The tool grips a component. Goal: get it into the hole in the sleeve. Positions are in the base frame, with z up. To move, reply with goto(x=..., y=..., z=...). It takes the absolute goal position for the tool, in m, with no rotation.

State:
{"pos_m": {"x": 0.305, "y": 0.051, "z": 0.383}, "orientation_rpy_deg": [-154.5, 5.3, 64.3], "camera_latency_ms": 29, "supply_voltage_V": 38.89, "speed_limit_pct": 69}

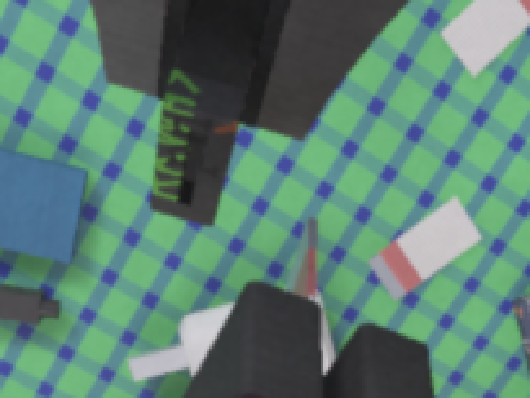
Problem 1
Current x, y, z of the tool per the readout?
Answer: {"x": 0.305, "y": 0.051, "z": 0.383}
